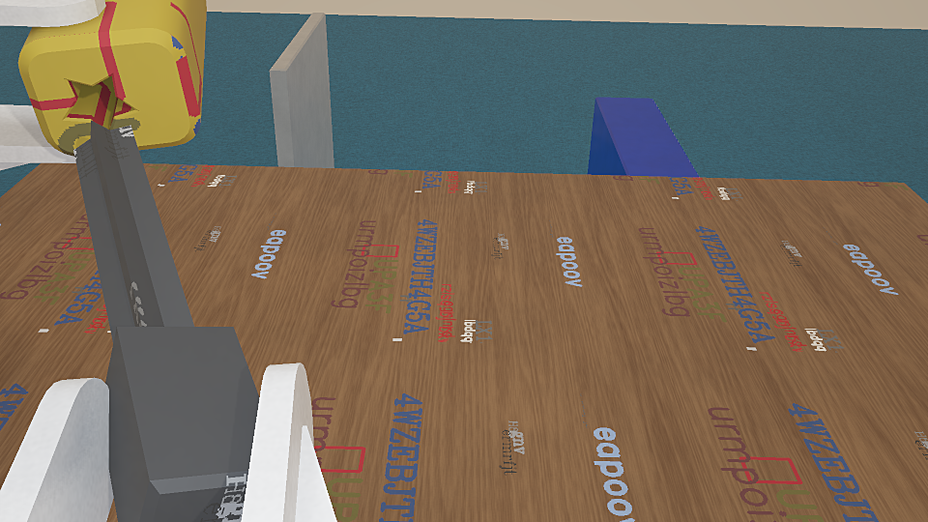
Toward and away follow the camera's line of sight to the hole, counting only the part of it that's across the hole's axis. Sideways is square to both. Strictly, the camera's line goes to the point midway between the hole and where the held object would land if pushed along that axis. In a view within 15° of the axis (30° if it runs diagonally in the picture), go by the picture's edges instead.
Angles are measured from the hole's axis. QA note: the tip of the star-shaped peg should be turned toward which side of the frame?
Right
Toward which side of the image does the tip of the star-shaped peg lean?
Left
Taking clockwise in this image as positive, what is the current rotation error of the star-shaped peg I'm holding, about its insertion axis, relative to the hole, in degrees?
+23°
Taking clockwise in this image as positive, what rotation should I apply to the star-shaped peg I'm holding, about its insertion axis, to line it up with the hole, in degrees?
-23°
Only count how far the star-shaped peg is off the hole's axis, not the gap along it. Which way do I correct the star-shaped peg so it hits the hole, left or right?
left
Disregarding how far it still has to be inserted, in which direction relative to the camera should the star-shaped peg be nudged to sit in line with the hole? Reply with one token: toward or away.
toward
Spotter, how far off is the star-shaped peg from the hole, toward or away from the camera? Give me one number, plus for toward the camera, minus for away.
-1.7 mm
